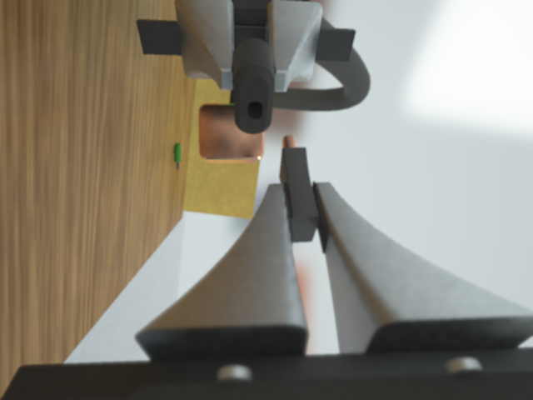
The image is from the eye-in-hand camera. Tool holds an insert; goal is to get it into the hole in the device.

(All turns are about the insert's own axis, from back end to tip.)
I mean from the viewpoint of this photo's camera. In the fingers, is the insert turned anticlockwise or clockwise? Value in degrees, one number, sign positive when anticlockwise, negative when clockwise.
-3

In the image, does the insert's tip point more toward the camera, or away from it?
Away
